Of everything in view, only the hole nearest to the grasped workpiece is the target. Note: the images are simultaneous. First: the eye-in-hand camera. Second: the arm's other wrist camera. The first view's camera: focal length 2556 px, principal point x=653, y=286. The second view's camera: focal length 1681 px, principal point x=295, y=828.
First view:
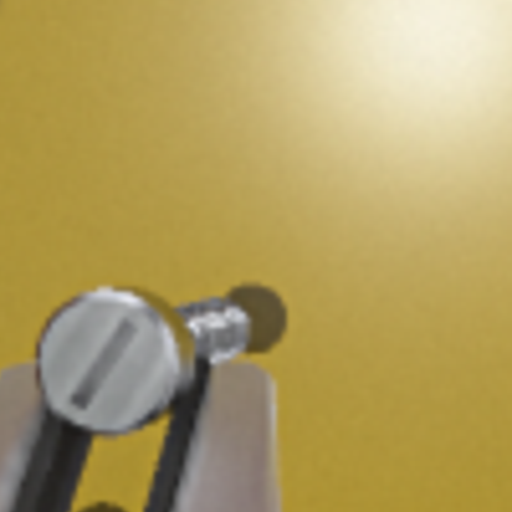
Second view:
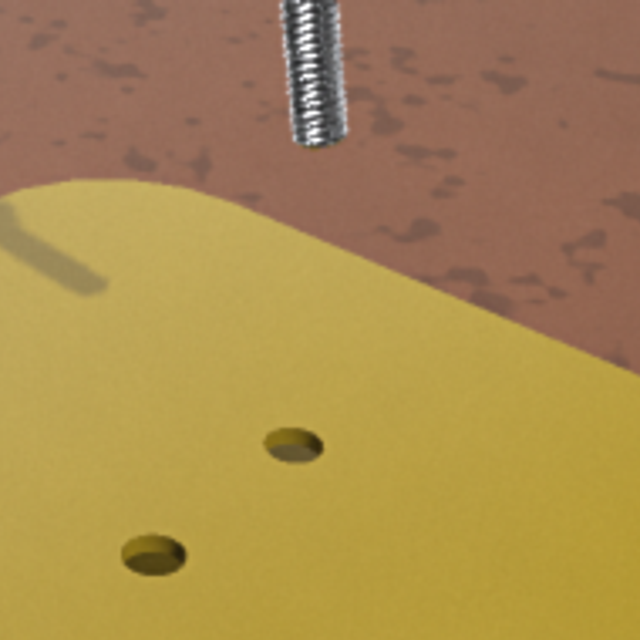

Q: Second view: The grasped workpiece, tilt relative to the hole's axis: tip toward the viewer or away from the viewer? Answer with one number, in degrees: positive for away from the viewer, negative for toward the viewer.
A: -2
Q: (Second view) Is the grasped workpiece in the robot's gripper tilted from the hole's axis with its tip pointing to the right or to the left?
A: right
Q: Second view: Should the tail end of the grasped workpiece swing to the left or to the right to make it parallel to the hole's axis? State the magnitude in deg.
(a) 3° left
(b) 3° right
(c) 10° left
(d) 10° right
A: d
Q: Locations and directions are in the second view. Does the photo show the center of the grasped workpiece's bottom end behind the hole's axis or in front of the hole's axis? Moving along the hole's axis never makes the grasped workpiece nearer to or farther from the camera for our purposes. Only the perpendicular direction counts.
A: behind
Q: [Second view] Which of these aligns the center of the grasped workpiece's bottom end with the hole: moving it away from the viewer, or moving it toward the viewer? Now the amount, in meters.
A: toward, 0.0022 m
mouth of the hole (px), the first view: x=251, y=319
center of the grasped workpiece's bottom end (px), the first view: x=219, y=329
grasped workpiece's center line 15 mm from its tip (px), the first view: x=146, y=351
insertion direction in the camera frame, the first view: [-0.08, -0.10, 0.99]
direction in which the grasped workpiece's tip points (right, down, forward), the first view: [0.09, -0.06, 0.99]
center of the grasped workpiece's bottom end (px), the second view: x=320, y=138
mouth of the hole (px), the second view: x=293, y=445
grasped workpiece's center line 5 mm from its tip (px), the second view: x=314, y=66
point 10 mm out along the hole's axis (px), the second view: x=304, y=336
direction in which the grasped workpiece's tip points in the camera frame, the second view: [0.09, 0.70, 0.71]
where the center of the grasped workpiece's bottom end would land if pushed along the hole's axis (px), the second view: x=292, y=429
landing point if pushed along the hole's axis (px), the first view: x=249, y=287
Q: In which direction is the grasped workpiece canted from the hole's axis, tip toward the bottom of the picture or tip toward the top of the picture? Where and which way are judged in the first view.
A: down
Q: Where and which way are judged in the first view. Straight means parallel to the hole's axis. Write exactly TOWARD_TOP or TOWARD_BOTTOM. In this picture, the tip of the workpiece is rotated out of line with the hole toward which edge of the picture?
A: TOWARD_BOTTOM
